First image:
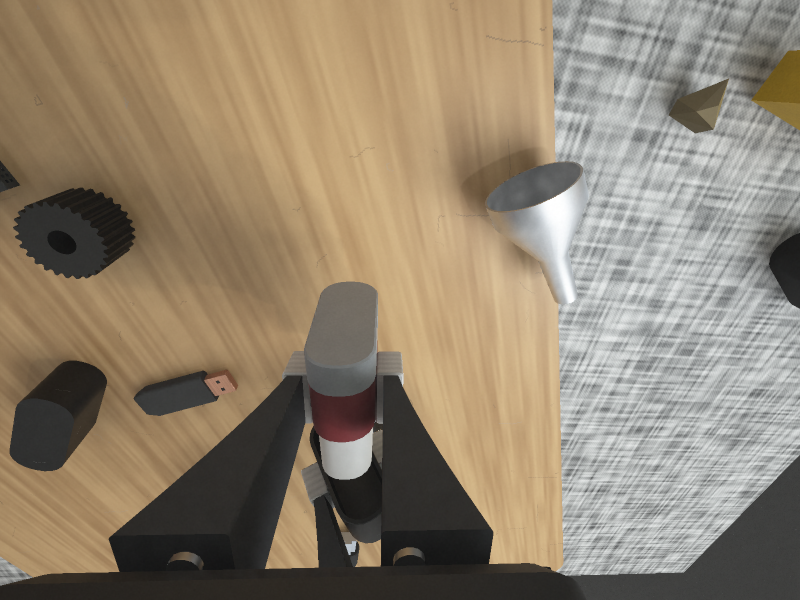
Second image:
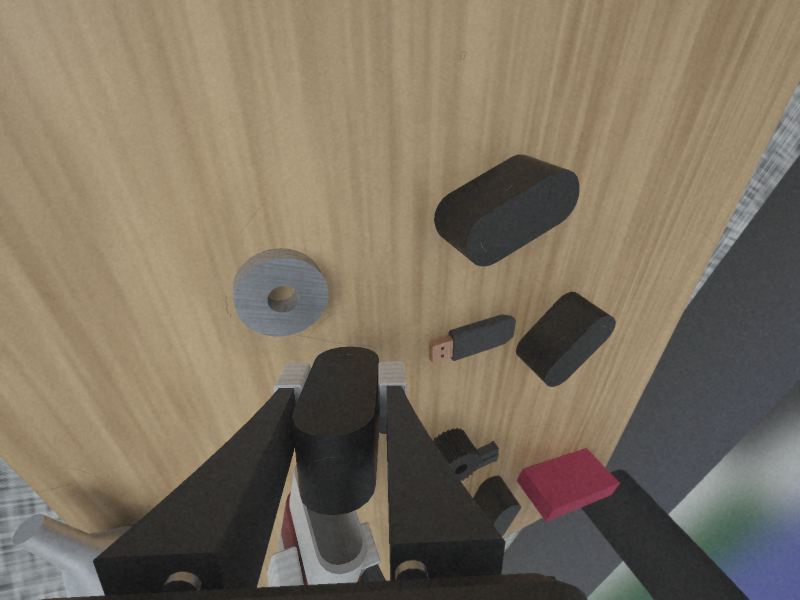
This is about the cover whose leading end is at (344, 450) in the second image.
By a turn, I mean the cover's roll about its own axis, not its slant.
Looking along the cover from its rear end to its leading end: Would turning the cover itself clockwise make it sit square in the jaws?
no

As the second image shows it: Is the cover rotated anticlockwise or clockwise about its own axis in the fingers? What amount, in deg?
clockwise, 2.1 degrees

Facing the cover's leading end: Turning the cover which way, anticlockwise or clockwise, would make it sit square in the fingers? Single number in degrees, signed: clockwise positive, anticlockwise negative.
2.1

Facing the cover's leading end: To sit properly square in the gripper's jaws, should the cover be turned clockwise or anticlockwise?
clockwise
